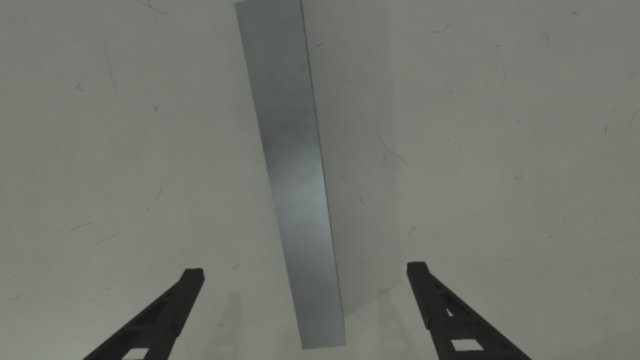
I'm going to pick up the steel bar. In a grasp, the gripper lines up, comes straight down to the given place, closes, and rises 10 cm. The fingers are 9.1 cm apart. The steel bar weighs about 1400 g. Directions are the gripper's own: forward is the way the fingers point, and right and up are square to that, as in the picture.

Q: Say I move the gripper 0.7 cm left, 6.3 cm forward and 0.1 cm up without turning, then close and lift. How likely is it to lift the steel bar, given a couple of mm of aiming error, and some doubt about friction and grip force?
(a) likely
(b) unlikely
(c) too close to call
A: c

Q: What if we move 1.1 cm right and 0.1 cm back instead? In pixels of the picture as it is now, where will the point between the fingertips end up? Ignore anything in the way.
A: [329, 271]

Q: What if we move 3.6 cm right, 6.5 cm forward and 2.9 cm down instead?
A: [366, 244]

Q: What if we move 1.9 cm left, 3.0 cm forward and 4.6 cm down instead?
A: [278, 305]

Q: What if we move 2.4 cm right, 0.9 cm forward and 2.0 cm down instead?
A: [356, 291]

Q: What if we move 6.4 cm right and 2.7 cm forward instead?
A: [431, 235]

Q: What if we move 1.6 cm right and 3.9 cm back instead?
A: [348, 338]
